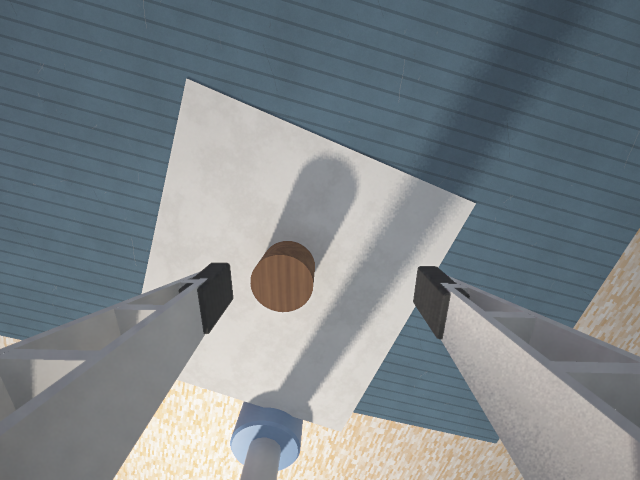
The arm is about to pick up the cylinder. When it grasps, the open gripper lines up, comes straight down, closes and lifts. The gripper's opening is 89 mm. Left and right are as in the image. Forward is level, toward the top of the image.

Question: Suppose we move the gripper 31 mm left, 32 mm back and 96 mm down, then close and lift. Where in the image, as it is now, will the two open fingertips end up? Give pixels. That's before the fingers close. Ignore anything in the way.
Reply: (241, 265) and (338, 267)

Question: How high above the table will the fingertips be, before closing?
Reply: 32 mm

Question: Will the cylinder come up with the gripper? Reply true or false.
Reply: true
